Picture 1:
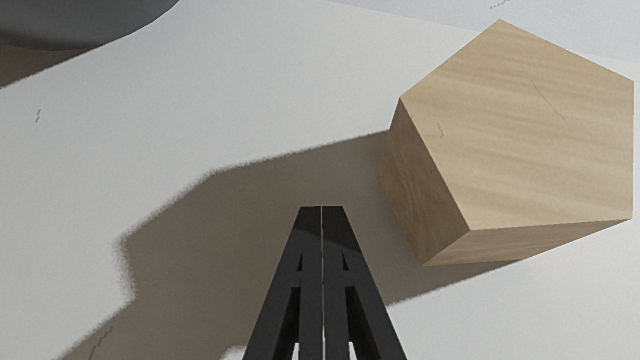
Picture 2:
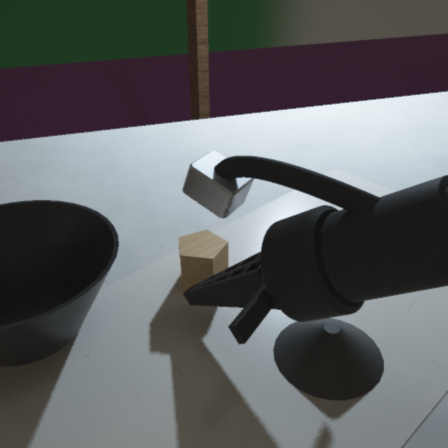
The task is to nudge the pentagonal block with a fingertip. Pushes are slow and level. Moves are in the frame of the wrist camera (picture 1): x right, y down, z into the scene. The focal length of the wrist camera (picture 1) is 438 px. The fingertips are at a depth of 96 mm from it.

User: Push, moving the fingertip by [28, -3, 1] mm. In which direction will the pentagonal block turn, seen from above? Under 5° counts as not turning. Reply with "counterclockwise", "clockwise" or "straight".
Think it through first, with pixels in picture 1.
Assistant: The push goes from [321, 225] to [445, 213].
In picture 1, it goes mostly right.
The center of mass is at [486, 164]. Projected to the push's height, it's at [479, 172].
The push's line passes below the center of mass.
Pushing right, below the center of mass, turns it counterclockwise.
Answer: counterclockwise

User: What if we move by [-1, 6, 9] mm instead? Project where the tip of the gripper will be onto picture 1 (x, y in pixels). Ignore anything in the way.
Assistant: [317, 248]
